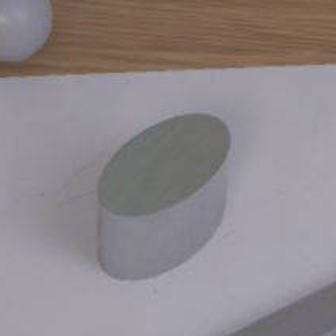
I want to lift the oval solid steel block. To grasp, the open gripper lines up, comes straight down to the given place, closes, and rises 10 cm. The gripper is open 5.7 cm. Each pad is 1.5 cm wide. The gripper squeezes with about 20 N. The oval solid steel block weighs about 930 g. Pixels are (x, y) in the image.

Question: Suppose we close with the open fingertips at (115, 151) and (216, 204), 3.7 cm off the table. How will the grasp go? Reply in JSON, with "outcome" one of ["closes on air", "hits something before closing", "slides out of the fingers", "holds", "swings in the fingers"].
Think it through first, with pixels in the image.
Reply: Way in: clear.
The fingers overlap it by 0.5 cm from their tips.
Width at the pads: 4.4 cm
Once gripped, the pads press on it head-on.
Weight: about 930 g
Center of mass: (163, 196), 0.3 cm horizontally from the middle of where it's gripped
The pads can hold that.
Answer: {"outcome": "holds"}
